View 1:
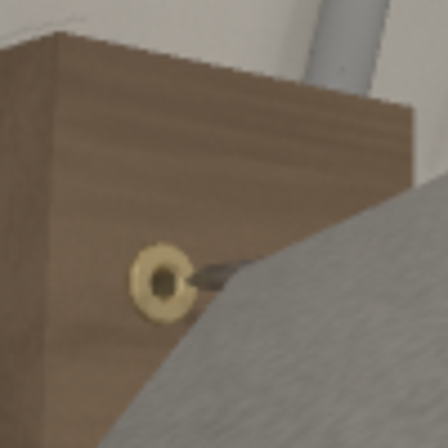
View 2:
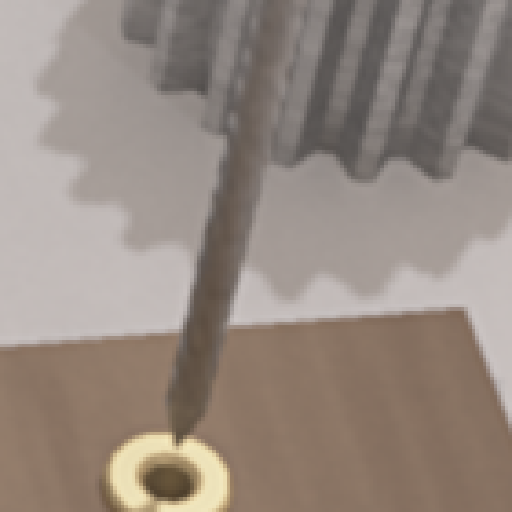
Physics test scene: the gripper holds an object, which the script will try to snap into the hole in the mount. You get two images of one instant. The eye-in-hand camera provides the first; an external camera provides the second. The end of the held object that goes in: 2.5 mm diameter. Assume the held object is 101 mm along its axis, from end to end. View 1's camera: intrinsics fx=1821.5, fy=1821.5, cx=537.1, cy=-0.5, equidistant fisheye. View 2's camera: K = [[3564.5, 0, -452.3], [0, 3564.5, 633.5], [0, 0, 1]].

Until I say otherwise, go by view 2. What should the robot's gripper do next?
It's lined up and straight, so push it straight in.
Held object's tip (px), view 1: [185, 281]
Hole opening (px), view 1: [166, 283]
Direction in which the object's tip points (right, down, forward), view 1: [-0.74, 0.18, 0.64]
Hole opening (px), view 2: [169, 478]
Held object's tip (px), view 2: [176, 447]
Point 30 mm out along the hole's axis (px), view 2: [254, 116]
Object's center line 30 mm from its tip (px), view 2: [264, 76]
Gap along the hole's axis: 2.9 mm
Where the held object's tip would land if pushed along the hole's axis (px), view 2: [169, 478]
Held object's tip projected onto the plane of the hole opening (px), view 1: [167, 283]
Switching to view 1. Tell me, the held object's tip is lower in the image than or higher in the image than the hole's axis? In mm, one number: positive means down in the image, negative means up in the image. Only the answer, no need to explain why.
0.0
